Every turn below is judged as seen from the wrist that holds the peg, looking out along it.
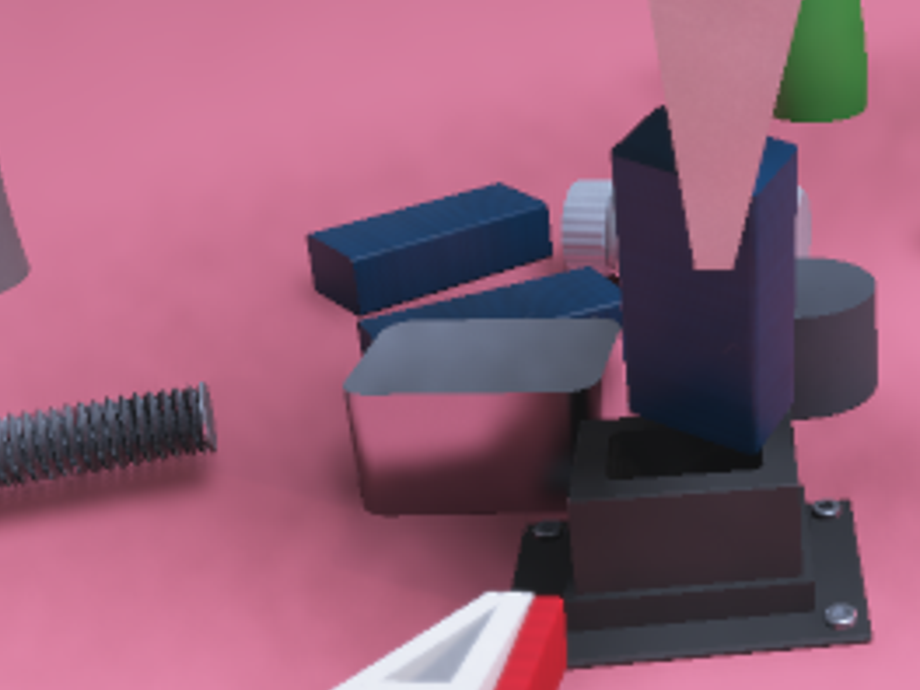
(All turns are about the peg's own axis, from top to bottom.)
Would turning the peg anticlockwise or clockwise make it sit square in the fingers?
anticlockwise
